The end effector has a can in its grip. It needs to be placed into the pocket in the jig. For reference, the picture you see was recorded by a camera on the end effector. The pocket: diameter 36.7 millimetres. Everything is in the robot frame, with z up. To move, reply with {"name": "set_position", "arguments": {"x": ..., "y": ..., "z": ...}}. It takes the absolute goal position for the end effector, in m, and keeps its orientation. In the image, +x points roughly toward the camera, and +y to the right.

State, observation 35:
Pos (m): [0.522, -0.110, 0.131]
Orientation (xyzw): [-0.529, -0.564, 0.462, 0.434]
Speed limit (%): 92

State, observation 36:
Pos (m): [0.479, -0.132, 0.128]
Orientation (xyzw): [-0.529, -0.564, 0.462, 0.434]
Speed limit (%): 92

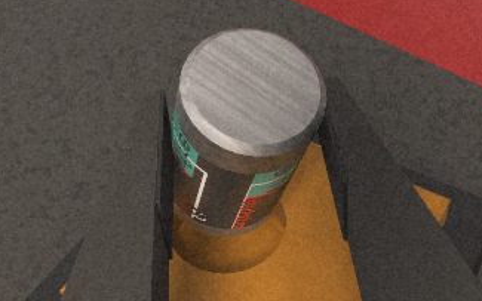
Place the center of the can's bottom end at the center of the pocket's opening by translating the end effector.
{"name": "set_position", "arguments": {"x": 0.481, "y": -0.132, "z": 0.110}}
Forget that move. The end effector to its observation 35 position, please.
{"name": "set_position", "arguments": {"x": 0.522, "y": -0.110, "z": 0.131}}
